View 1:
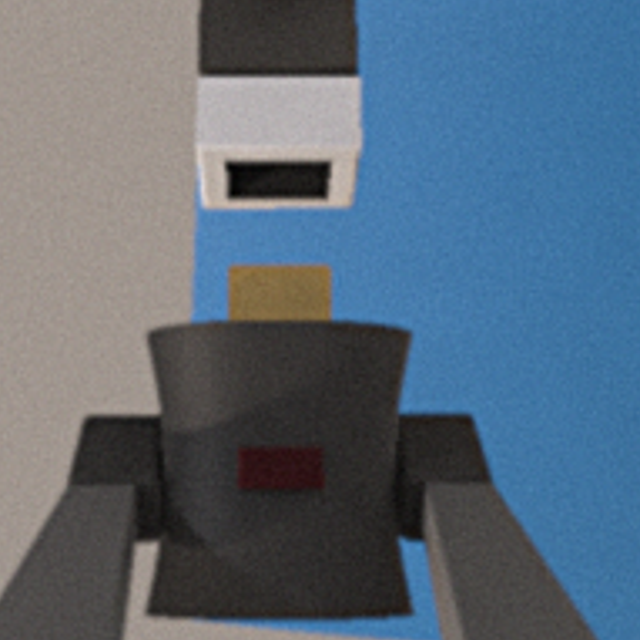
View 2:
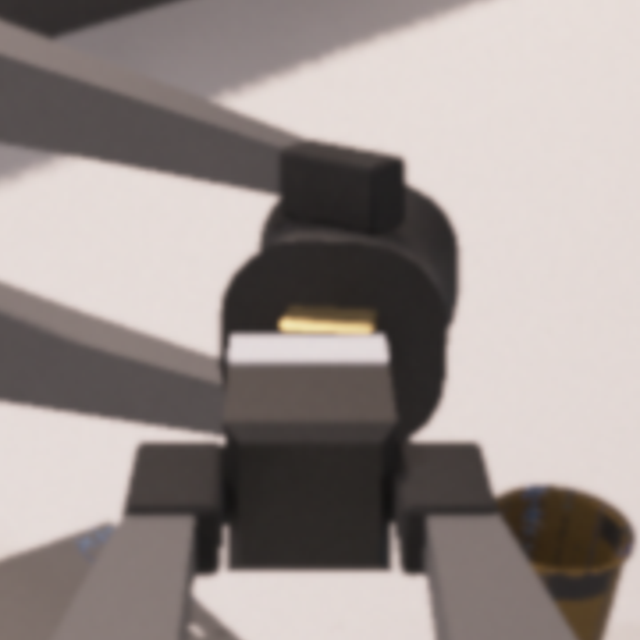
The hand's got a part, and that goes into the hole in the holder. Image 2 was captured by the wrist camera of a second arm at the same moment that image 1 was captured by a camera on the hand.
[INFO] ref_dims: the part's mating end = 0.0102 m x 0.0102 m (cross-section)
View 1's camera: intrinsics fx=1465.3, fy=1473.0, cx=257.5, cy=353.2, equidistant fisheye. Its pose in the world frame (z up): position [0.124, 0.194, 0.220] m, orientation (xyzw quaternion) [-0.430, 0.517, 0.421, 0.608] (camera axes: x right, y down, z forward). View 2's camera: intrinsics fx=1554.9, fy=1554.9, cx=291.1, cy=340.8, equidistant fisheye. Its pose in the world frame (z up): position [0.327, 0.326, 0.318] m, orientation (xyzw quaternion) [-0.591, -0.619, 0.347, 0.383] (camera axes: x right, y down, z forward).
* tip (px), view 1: [279, 274]
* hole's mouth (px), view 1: [278, 180]
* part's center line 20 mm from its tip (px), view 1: [279, 471]
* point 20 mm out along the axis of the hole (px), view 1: [279, 369]
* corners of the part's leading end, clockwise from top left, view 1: [230, 265], [328, 265], [324, 282], [232, 282]
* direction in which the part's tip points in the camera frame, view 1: [0.00, -0.99, 0.13]
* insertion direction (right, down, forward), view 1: [0.00, -0.96, 0.28]
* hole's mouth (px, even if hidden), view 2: [307, 403]
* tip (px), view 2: [324, 370]
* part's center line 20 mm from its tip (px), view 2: [345, 310]
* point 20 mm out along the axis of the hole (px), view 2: [305, 336]
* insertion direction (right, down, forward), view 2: [0.00, 0.36, -0.93]
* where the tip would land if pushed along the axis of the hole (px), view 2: [326, 404]
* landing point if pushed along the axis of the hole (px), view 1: [278, 188]
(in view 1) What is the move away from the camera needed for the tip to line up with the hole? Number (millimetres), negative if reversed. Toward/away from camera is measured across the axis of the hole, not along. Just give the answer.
-2.1
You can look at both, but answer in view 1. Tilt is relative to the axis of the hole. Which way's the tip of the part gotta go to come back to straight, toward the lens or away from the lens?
Away
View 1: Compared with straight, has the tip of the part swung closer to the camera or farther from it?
closer
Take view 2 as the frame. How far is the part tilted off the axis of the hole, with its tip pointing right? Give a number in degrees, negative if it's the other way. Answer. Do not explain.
-9
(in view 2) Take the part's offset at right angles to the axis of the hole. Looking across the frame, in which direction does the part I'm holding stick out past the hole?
To the right.
